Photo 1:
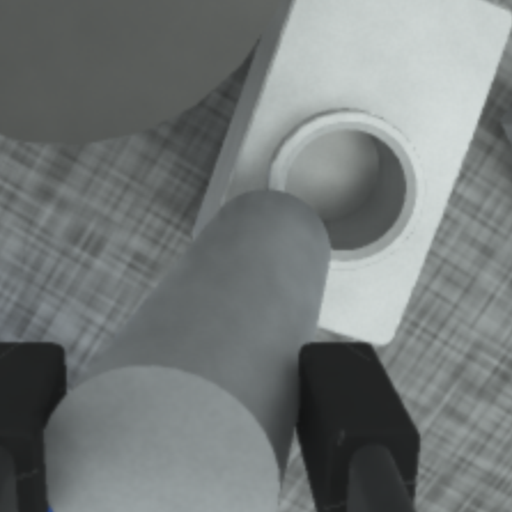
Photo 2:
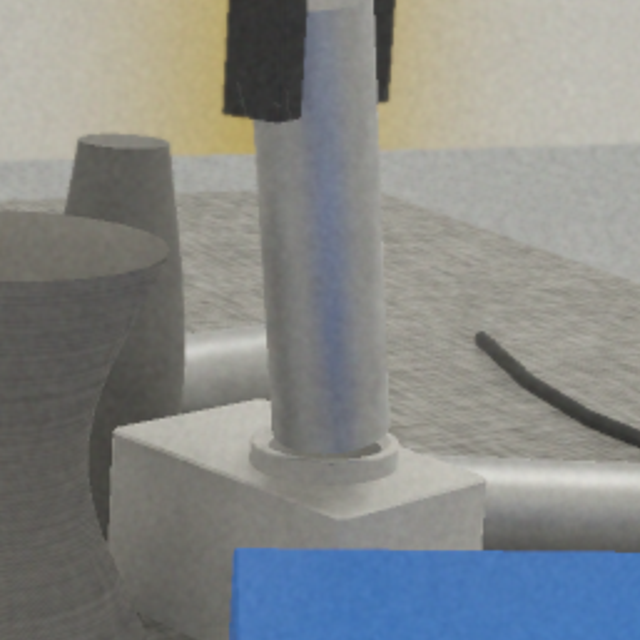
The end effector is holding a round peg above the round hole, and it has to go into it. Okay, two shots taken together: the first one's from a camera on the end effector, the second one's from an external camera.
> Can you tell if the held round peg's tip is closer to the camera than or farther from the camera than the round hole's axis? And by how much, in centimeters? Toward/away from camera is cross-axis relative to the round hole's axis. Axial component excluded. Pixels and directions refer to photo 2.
closer, 2.16 cm

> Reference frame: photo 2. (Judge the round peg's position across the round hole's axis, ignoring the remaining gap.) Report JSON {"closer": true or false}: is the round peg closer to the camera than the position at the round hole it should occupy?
{"closer": true}

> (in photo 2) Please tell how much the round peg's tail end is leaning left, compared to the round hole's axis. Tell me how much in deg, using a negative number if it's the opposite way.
6

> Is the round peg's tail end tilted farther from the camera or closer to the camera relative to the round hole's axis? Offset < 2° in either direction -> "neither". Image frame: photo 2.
closer

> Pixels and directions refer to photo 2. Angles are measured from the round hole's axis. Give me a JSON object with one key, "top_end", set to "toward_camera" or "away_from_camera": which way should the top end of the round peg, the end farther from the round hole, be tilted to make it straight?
{"top_end": "away_from_camera"}
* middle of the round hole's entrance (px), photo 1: (347, 192)
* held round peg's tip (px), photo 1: (266, 252)
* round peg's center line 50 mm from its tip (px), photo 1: (231, 326)
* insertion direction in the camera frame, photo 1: [0.00, -0.16, 0.99]
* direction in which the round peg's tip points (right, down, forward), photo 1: [0.20, -0.15, 0.97]
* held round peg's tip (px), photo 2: (331, 426)
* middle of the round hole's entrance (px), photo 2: (325, 439)
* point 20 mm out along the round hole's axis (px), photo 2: (330, 360)
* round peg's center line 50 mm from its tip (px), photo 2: (321, 227)
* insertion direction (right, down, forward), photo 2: [-0.09, 0.98, 0.18]
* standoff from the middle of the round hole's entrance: 0.98 cm
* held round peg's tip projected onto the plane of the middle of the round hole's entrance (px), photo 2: (328, 466)
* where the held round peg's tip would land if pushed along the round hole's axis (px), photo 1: (262, 241)

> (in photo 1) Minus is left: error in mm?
-18.6 mm

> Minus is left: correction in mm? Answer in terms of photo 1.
18.6 mm

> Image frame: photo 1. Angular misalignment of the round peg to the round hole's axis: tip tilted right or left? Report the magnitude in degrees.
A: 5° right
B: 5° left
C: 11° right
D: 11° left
C

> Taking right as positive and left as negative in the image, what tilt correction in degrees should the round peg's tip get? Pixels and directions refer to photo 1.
-11°
